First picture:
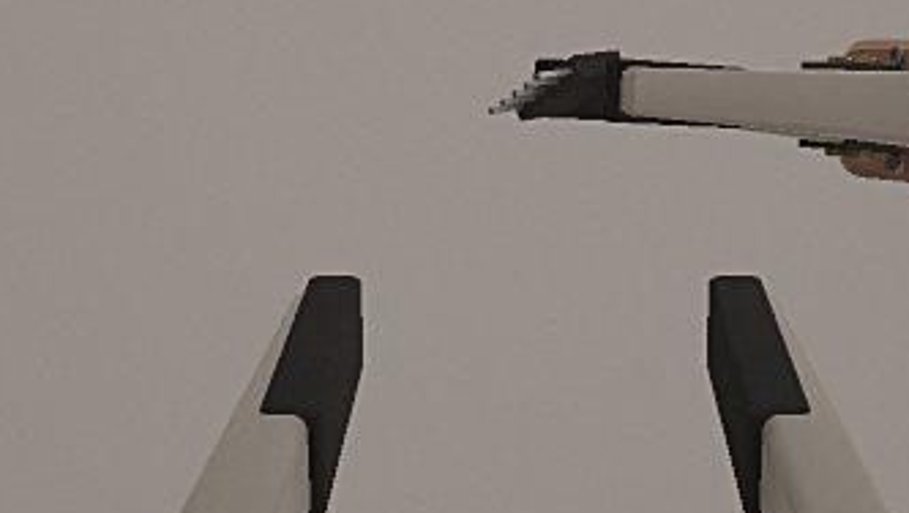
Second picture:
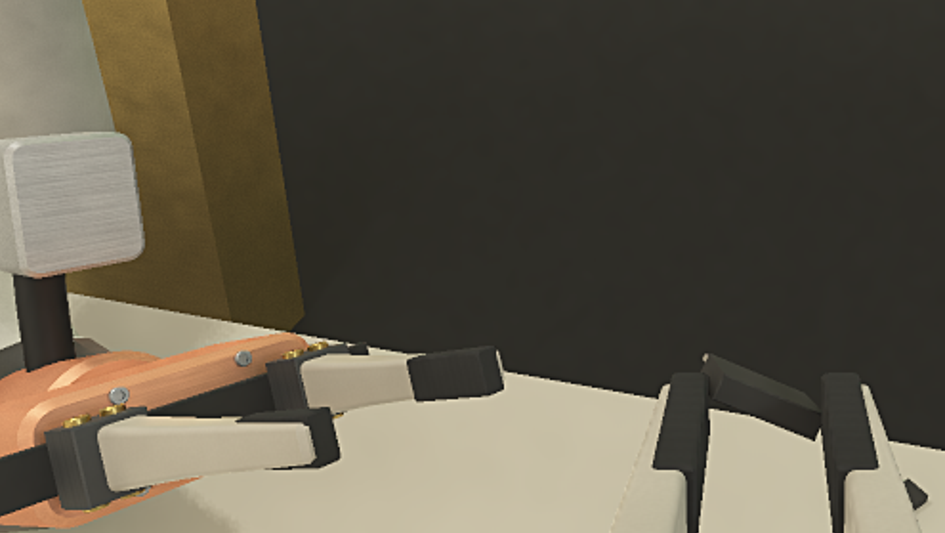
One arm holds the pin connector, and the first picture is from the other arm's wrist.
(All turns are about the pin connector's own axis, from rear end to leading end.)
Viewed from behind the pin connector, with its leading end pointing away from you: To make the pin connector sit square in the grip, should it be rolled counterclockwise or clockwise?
Counterclockwise
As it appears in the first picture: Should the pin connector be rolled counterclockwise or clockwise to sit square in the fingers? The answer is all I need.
Clockwise
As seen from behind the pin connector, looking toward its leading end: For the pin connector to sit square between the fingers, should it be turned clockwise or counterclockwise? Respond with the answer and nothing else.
Counterclockwise
